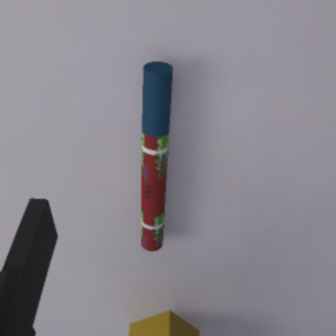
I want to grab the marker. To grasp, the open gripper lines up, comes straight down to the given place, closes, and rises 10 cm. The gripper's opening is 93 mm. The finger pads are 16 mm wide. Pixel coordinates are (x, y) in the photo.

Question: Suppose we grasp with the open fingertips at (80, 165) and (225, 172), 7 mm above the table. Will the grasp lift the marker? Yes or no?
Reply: Yes
